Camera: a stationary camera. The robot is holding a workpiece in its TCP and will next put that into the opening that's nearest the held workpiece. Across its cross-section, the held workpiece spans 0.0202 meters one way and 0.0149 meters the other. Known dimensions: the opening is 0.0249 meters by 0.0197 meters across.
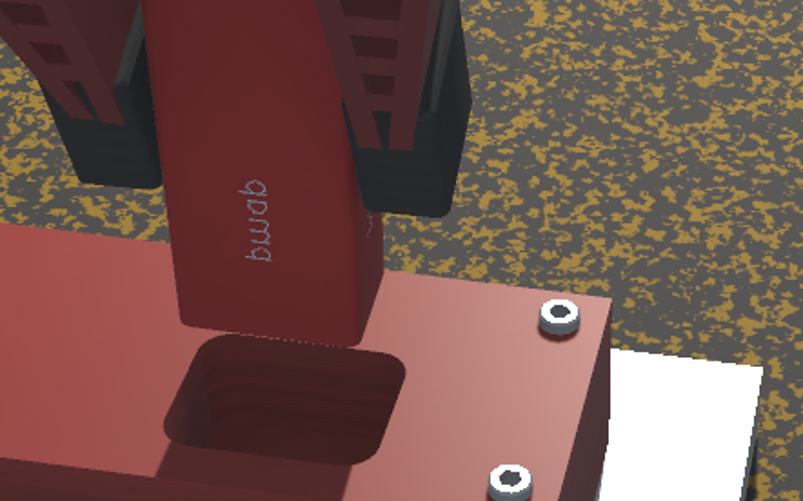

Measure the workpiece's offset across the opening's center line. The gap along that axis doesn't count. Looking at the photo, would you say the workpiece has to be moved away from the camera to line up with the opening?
No
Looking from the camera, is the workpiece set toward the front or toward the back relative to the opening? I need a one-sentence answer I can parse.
It is set toward the back.
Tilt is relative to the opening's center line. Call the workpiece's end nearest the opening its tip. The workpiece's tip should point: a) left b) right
b
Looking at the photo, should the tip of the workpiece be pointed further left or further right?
It should be pointed further right.
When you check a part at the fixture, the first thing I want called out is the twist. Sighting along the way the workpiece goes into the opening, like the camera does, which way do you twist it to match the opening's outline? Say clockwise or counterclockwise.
clockwise
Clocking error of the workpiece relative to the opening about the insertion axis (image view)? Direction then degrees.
CCW 2 deg
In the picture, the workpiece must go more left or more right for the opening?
More left
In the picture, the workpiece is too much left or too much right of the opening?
Too much right
